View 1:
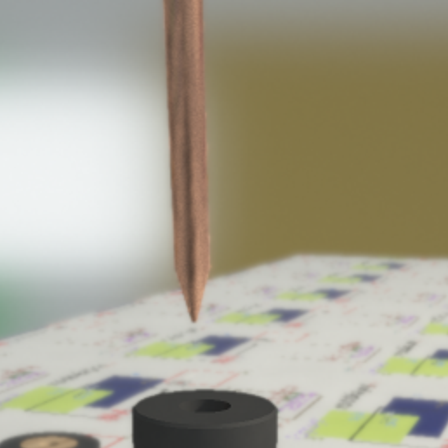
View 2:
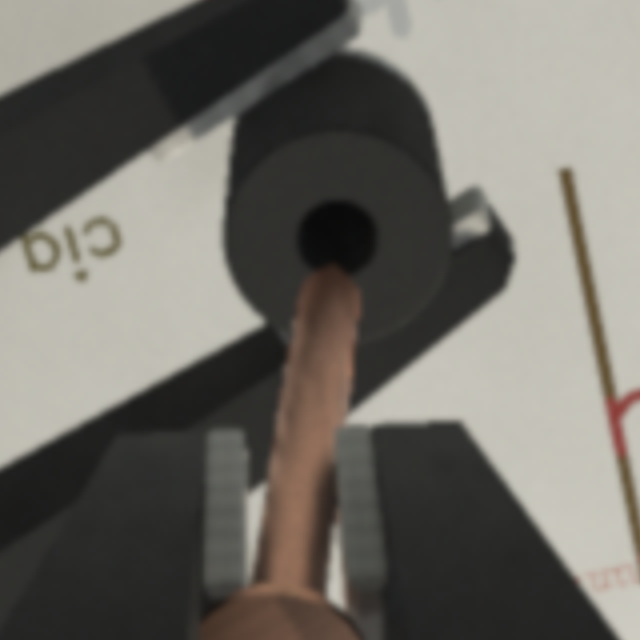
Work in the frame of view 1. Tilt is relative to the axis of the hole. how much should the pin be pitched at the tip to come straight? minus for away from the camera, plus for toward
+3°

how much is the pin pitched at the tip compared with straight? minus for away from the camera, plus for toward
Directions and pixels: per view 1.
-3°

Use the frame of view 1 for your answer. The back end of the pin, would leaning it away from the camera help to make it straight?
Yes

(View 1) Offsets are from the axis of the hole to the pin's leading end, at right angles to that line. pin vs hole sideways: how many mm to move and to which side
1.2 mm, right

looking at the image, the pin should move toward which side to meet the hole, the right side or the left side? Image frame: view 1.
the right side

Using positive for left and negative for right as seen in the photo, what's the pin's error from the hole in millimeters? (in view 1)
+1.2 mm

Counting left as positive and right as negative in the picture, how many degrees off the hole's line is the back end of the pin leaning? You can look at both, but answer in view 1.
2°

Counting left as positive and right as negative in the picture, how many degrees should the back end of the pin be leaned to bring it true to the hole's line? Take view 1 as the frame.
-2°
